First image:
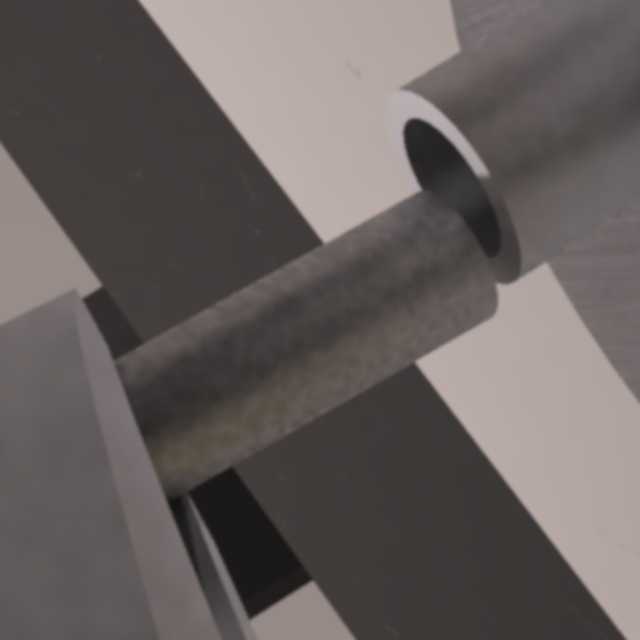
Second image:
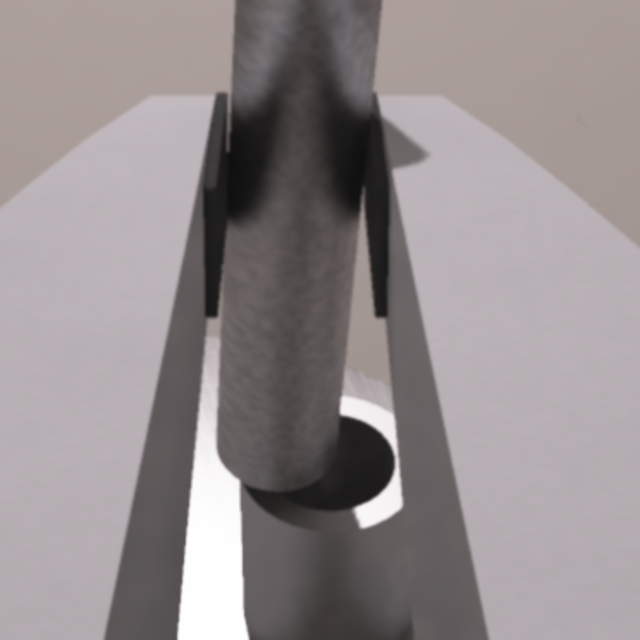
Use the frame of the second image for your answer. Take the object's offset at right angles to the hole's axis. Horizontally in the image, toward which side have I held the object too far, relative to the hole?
The left.
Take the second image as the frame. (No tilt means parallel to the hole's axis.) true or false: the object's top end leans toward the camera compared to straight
true
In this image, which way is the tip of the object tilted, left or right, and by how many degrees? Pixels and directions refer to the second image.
Left, 3 degrees
